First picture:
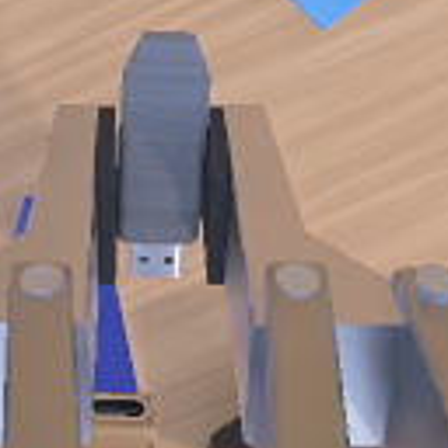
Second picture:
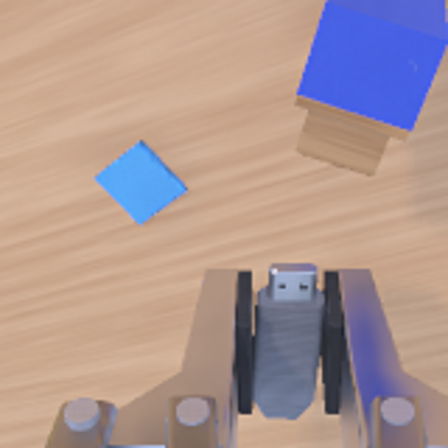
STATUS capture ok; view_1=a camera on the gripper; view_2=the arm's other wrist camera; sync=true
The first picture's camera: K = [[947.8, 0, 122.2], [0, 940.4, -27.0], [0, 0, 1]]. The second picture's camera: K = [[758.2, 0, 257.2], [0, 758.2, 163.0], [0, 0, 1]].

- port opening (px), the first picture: [118, 407]
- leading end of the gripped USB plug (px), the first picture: [154, 272]
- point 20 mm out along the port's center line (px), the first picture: [152, 318]
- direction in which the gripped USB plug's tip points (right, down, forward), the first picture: [-0.04, 0.93, 0.36]
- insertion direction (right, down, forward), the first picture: [-0.25, 0.86, 0.44]
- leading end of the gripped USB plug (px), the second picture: [293, 267]
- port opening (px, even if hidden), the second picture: [335, 156]
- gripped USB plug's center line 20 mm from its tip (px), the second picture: [287, 347]
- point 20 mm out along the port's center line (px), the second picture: [297, 262]
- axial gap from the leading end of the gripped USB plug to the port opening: 24.5 mm
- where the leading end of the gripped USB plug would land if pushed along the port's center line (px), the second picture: [338, 142]
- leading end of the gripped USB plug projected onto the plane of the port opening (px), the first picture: [113, 381]
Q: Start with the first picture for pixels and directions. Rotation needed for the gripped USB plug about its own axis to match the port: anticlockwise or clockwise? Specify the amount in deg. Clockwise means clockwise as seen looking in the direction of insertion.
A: 11° anticlockwise
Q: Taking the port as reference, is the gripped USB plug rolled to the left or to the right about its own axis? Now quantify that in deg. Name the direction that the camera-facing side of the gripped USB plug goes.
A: 11° left
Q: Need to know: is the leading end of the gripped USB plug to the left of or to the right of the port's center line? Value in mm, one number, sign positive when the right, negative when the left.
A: -2.1
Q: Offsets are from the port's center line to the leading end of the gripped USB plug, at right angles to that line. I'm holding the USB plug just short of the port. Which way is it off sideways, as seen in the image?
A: Left.
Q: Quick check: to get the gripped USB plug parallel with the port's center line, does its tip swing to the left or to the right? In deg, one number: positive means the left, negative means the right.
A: 14
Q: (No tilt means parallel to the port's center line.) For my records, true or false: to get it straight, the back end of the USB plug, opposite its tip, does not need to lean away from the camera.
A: True
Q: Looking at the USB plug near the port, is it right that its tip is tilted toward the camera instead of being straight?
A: Yes
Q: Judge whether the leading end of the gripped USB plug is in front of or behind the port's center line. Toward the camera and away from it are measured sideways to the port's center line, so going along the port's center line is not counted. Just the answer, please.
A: behind
